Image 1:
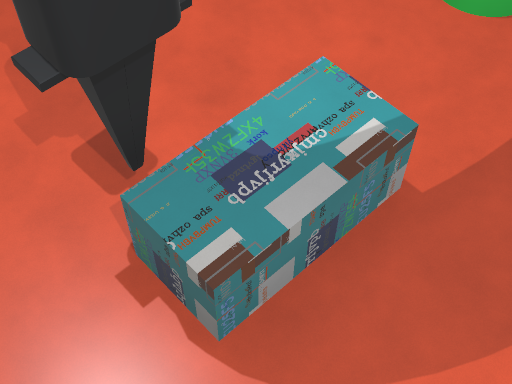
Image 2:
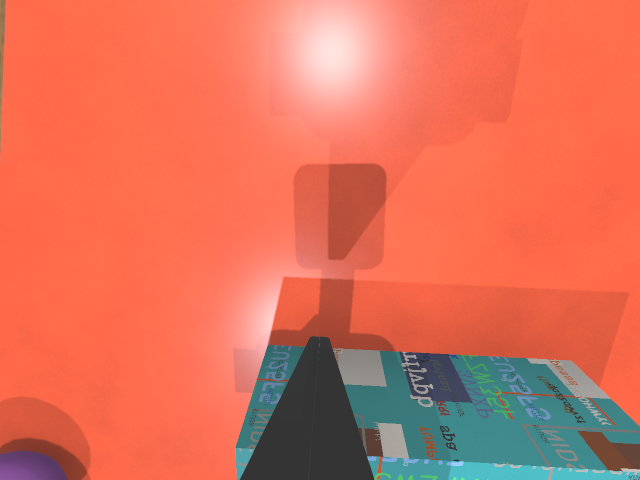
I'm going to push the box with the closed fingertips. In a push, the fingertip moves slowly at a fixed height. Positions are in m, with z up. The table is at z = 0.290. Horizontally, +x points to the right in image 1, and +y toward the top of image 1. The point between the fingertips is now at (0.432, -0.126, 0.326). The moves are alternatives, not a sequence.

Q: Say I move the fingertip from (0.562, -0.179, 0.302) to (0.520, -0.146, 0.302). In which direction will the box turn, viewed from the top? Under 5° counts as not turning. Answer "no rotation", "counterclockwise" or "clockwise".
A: no rotation

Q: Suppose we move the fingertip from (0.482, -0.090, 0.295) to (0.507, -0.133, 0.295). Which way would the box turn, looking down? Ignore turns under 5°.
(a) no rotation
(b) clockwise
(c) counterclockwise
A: a

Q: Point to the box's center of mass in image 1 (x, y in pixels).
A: (273, 191)

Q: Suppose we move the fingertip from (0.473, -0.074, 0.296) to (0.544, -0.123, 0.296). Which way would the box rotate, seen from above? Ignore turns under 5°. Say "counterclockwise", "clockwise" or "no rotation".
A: clockwise

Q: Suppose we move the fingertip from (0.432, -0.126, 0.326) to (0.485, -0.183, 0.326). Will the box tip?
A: No

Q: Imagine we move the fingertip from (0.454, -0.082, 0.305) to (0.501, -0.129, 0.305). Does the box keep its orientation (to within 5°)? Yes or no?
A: Yes
